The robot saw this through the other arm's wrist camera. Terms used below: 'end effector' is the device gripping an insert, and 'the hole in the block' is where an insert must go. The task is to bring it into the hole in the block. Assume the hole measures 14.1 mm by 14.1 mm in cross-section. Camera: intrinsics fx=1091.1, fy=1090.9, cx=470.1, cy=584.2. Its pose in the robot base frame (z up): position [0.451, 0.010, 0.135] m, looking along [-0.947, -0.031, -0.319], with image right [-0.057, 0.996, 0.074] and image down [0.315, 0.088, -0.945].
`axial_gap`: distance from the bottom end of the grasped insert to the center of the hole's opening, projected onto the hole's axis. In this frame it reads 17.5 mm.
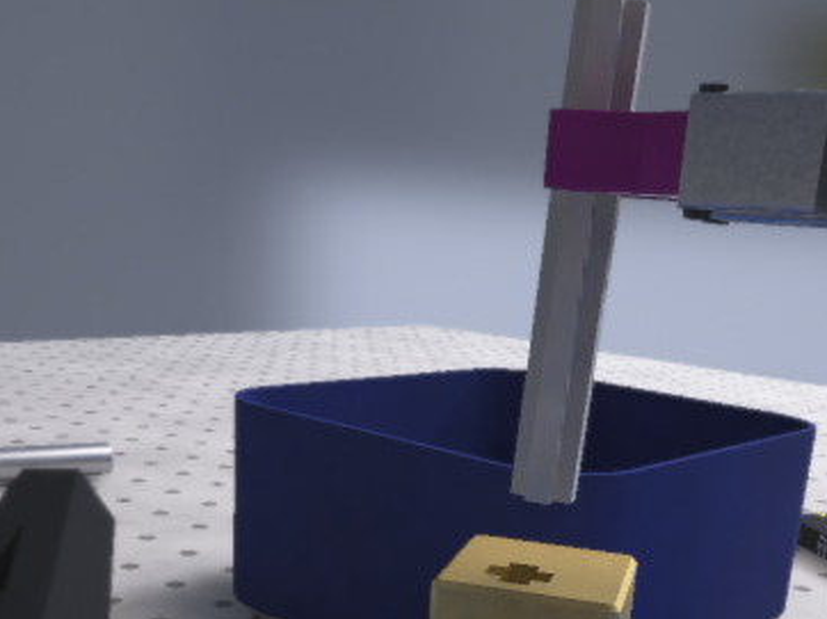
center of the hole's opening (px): (519,573)
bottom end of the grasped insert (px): (542,495)
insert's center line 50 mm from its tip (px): (578,244)
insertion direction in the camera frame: [-0.07, 0.95, 0.32]
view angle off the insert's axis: 76°
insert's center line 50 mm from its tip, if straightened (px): (567,243)
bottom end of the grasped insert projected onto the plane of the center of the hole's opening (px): (535,575)
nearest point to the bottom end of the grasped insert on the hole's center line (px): (526,493)
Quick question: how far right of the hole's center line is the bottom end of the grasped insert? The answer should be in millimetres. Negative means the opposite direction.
3.4
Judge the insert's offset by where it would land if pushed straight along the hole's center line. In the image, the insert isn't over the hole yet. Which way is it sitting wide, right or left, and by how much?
Right, 3.4 mm
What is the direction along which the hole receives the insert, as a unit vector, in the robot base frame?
[0.00, 0.00, -1.00]
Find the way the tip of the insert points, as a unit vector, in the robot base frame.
[-0.01, -0.04, -1.00]
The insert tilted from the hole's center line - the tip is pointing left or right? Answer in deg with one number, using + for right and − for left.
-2
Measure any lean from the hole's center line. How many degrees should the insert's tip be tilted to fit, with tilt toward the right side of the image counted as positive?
2°
